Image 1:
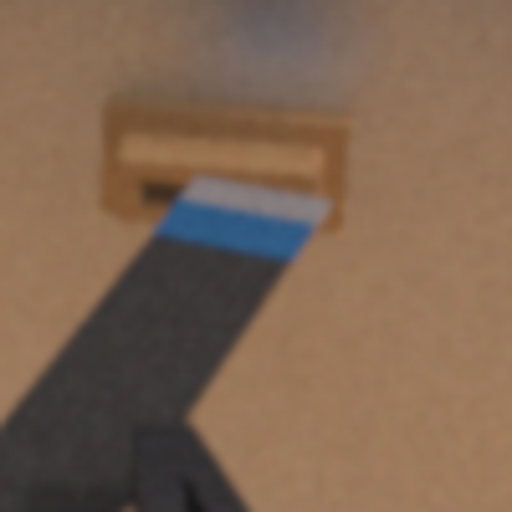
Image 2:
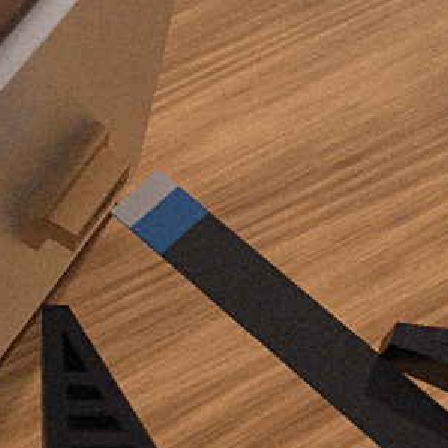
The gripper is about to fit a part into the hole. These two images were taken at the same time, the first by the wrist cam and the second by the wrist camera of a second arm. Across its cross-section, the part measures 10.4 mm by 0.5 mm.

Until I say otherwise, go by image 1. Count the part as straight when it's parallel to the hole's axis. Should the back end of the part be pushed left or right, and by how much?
Right, 12°
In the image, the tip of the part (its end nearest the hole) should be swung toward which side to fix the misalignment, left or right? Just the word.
left
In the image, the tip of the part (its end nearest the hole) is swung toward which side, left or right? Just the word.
right
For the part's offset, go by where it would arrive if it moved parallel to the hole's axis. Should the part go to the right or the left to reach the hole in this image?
The left
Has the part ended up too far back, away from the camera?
No
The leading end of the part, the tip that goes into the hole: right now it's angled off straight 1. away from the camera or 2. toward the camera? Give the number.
2
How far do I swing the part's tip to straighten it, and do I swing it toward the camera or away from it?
2°, away from the camera
